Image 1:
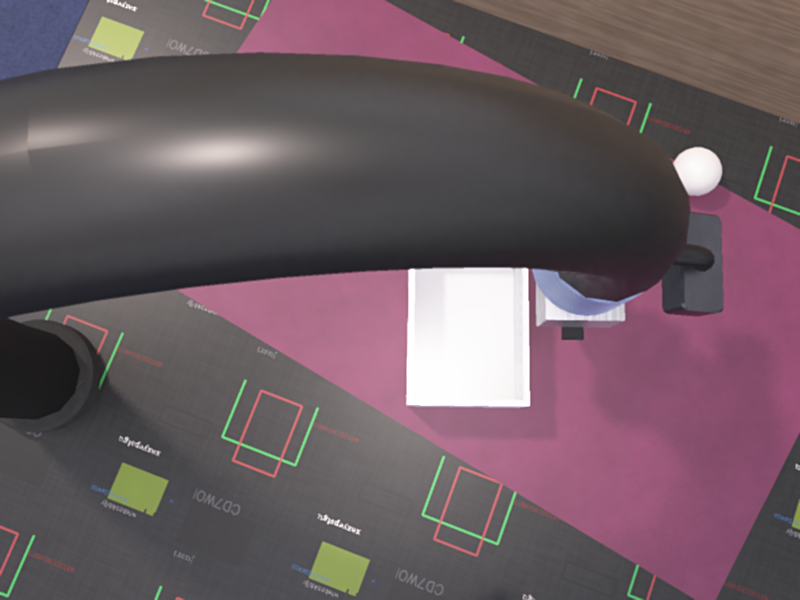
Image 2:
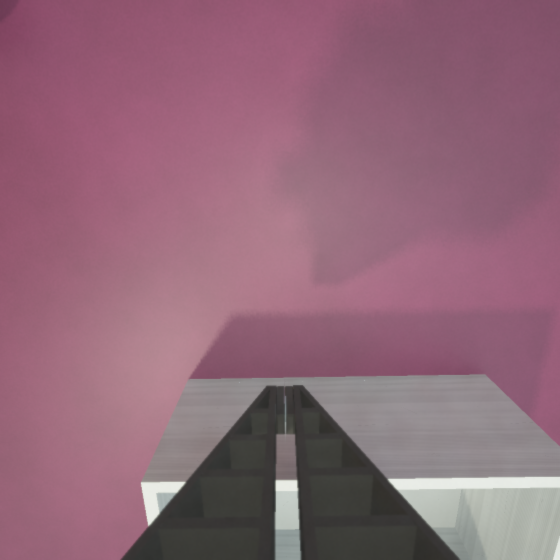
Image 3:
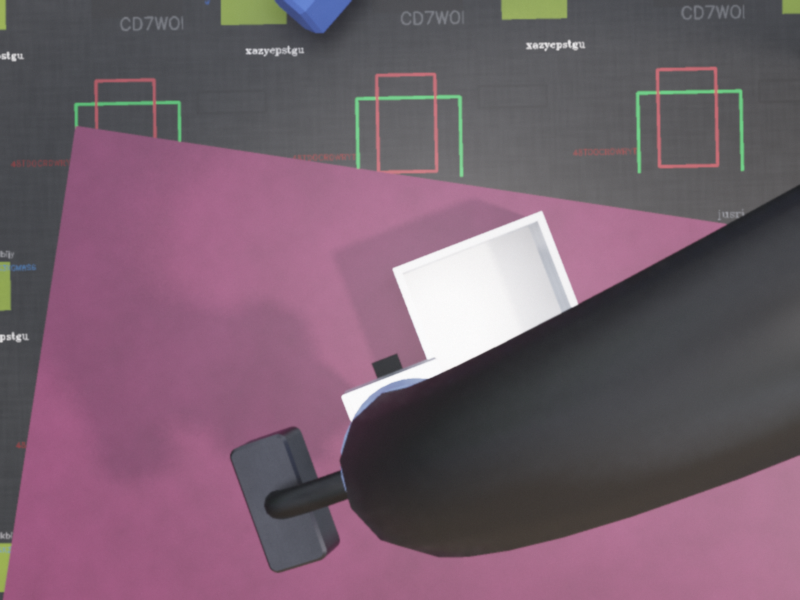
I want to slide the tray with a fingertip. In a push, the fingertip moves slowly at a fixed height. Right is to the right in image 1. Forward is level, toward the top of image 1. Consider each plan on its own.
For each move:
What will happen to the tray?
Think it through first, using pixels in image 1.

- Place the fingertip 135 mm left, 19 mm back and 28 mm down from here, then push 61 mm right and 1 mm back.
Center of mass: (464, 322)
Path: (380, 319) to (455, 320)
Looking along the push, its line passes 2 mm left of the center of mass.
That leaves almost no lever to turn it.
Answer: It slides along with almost no turn.

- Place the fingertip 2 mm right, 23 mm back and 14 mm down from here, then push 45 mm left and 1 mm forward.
Center of mass: (464, 322)
Path: (552, 322) to (495, 321)
The line of the push goes through the center of mass.
That leaves almost no lever to turn it.
Answer: It slides along with almost no turn.

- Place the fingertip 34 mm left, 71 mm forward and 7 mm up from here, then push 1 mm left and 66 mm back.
Center of mass: (464, 322)
Path: (508, 200) to (509, 282)
Looking along the push, its line passes 32 mm left of the center of mass.
Pushing on the left turns it clockwise.
Answer: It slides, and turns clockwise by about 15° (seen from above).

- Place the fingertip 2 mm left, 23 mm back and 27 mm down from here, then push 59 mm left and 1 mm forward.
Center of mass: (464, 322)
Path: (545, 324) to (471, 323)
The line of the push goes through the center of mass.
That leaves almost no lever to turn it.
Answer: It slides along with almost no turn.

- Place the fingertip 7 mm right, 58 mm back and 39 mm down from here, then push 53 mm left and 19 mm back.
Center of mass: (464, 322)
Path: (555, 368) to (490, 391)
Looking along the push, its line passes 59 mm left of the center of mass.
Pushing on the left turns it clockwise.
Answer: It slides, and turns clockwise by about 20° (seen from above).
